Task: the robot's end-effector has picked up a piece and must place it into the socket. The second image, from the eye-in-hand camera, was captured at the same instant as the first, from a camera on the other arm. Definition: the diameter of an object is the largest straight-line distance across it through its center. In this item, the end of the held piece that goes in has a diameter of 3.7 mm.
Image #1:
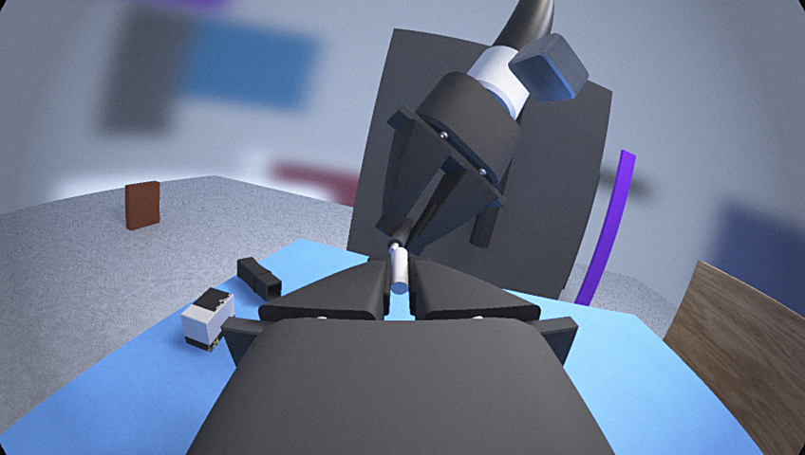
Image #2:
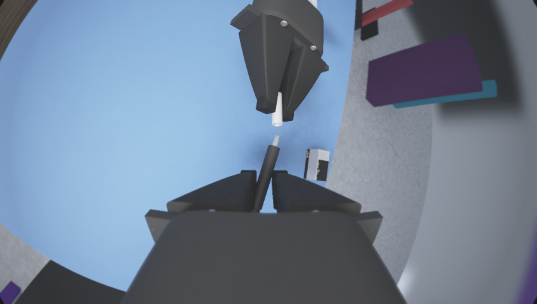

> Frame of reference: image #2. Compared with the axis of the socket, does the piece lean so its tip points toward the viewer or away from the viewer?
toward

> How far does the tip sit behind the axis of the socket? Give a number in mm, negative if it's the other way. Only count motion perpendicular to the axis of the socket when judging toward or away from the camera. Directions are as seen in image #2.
4.8

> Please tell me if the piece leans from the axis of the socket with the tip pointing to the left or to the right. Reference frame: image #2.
right

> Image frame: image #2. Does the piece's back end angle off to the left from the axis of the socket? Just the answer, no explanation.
yes
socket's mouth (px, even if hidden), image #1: (399, 253)
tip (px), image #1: (392, 251)
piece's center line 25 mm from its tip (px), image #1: (400, 236)
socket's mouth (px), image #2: (277, 124)
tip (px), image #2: (277, 136)
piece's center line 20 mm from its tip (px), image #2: (268, 165)
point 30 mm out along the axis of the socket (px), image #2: (277, 169)
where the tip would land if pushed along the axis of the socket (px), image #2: (277, 127)
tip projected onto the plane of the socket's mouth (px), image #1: (392, 259)

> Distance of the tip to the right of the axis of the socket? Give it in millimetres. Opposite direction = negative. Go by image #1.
-3.4

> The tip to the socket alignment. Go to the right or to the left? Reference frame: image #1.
right

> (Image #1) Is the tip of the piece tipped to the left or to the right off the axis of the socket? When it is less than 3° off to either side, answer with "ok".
left

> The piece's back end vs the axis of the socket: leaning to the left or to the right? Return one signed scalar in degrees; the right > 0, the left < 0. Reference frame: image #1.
10
